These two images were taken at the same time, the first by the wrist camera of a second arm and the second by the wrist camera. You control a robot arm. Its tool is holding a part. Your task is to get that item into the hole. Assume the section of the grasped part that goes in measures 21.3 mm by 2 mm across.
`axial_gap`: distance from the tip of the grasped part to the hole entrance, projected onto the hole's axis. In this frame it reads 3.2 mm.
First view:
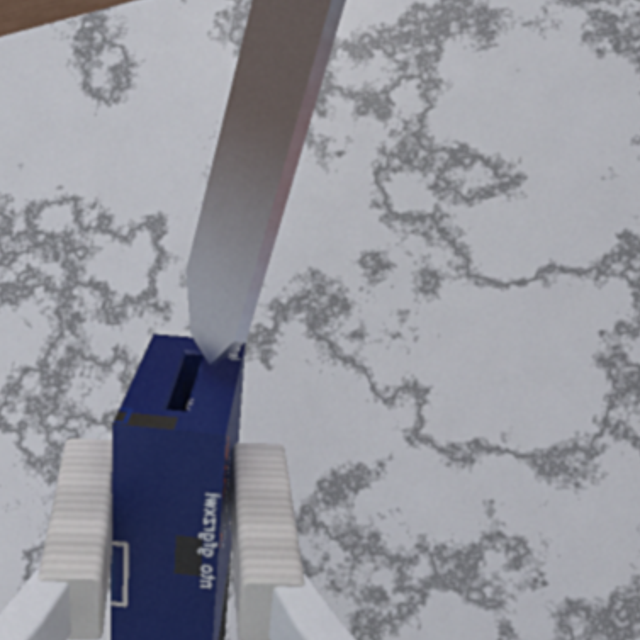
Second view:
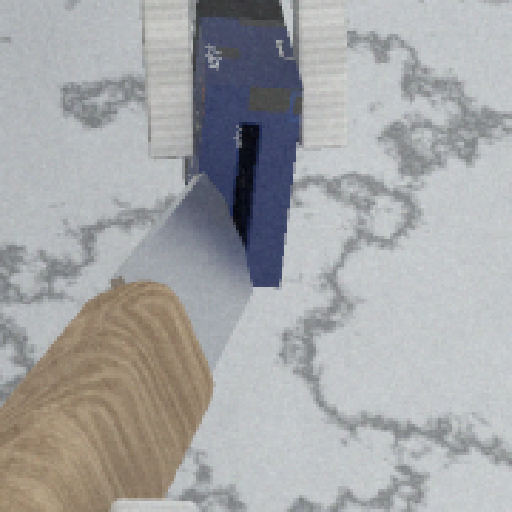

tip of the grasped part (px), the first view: [202, 348]
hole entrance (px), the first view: [185, 378]
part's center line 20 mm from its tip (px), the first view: [233, 233]
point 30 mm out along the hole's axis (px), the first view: [194, 184]
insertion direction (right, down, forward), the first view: [-0.04, 0.91, 0.41]
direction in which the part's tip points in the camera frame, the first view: [-0.22, 0.82, 0.52]
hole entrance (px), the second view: [244, 189]
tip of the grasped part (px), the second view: [230, 222]
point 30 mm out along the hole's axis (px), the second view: [253, 256]
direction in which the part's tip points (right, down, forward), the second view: [0.26, -0.34, 0.90]
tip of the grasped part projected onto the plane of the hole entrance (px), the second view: [230, 216]
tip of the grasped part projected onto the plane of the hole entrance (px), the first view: [201, 367]
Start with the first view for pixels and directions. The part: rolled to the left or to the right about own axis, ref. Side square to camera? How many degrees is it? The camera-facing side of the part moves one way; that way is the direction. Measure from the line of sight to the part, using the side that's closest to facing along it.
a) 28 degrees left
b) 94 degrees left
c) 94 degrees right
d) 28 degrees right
d
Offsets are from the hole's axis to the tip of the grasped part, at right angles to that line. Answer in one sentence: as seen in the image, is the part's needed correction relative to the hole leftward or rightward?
Its needed correction is leftward.
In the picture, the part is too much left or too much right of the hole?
Too much right
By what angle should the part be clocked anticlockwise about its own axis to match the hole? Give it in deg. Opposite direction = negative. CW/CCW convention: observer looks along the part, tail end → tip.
-28
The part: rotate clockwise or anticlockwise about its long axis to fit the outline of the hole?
clockwise
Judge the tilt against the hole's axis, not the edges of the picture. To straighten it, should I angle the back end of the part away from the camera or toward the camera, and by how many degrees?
Away from the camera, 8 degrees
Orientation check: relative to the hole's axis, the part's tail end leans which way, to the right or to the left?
right
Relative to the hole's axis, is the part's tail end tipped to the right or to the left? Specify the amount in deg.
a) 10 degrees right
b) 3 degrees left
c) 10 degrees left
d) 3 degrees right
a
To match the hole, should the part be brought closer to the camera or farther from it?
Closer
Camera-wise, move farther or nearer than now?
Nearer
